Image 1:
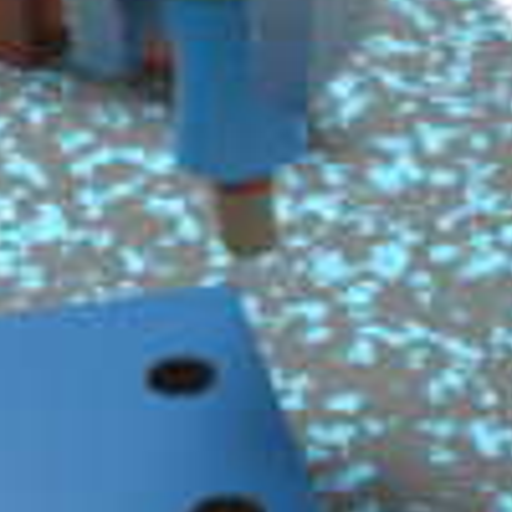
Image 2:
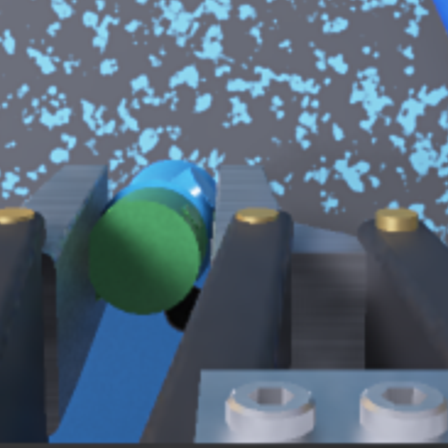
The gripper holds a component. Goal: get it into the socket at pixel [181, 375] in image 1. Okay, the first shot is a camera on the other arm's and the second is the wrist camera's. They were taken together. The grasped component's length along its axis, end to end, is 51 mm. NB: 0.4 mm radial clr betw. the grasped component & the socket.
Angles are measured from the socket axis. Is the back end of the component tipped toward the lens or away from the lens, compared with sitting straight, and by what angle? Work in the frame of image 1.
Toward the lens, 3°
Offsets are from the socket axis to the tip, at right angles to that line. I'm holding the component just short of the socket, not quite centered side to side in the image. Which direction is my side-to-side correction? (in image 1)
Leftward.
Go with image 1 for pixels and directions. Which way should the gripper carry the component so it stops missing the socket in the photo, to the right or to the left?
It should carry it to the left.
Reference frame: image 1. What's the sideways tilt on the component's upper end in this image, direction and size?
Left, 3°
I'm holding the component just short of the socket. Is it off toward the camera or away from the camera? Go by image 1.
It's off away from the camera.
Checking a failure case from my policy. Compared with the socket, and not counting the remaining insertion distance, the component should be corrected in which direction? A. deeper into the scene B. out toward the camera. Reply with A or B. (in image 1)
B
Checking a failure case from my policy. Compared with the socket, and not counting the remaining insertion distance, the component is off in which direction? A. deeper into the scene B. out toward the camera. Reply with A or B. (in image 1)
A
